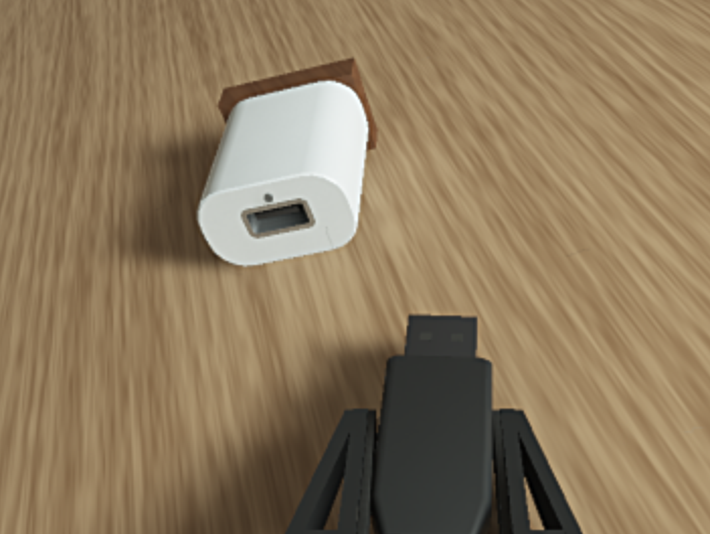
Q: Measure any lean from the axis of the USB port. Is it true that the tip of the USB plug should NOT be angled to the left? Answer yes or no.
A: no

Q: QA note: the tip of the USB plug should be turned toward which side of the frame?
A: Left

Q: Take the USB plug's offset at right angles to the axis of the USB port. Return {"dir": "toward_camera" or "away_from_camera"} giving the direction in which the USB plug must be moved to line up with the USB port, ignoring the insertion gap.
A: {"dir": "away_from_camera"}

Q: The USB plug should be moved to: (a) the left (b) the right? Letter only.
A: a

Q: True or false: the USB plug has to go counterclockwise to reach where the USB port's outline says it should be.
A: True.

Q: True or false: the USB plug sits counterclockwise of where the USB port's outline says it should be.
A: False.
